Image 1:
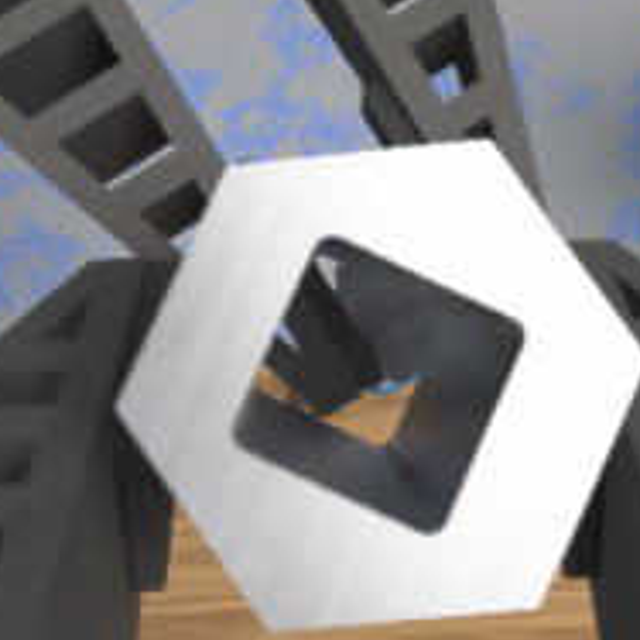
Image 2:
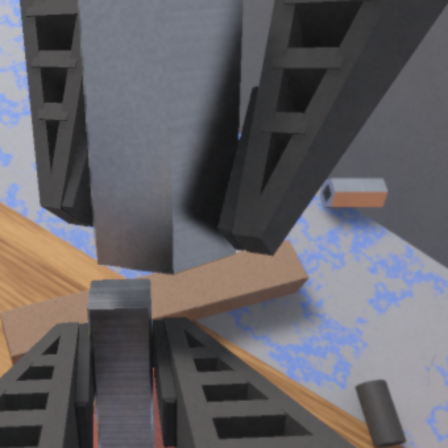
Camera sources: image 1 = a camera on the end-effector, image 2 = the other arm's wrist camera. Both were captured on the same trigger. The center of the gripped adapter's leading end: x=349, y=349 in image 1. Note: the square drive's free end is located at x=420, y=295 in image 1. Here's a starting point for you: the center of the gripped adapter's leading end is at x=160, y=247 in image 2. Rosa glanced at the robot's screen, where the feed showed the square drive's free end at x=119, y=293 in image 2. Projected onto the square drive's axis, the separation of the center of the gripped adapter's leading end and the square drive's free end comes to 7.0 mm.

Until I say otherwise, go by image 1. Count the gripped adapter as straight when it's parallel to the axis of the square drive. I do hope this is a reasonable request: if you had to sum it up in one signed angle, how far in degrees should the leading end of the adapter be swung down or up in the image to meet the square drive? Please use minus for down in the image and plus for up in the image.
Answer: -3°
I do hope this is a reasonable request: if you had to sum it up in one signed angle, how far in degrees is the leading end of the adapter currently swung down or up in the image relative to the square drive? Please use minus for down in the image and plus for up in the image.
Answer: +3°
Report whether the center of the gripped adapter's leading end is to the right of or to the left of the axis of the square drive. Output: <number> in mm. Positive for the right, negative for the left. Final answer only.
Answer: -5.1
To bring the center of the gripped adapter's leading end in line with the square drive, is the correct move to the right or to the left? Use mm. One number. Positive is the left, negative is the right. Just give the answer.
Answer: -5.1
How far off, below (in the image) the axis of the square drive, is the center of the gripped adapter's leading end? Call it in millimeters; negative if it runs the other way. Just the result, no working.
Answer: 3.9
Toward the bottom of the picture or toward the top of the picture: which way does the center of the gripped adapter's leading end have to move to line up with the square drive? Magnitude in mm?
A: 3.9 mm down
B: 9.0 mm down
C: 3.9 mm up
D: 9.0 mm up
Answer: C
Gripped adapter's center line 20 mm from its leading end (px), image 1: x=362, y=363
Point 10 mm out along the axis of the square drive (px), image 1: x=427, y=287
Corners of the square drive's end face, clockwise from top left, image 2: x=91, y=280, x=150, y=278, x=151, y=307, x=86, y=309
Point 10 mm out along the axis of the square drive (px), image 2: x=116, y=232
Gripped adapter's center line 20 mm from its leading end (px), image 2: x=157, y=108
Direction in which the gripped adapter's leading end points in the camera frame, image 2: [0.07, 0.92, 0.39]
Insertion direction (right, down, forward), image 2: [0.07, 0.89, 0.44]
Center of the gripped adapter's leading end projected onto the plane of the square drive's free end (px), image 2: x=161, y=288
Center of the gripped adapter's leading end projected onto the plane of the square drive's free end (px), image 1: x=349, y=351
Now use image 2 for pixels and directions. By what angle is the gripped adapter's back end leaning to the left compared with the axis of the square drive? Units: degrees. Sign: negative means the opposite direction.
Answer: 0
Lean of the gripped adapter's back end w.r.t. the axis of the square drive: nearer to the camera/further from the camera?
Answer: Further
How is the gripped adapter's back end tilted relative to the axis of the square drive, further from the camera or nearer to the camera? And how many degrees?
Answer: 4° further
